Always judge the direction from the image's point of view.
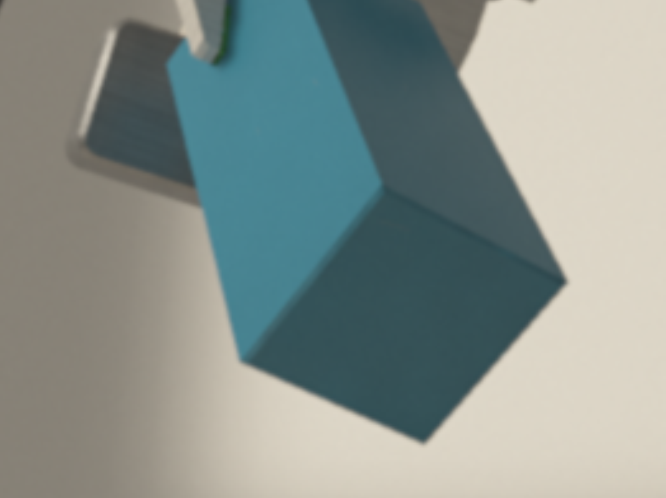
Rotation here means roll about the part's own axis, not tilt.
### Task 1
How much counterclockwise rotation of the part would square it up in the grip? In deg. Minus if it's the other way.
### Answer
9

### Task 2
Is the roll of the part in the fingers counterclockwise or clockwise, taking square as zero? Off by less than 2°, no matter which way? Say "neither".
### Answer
clockwise
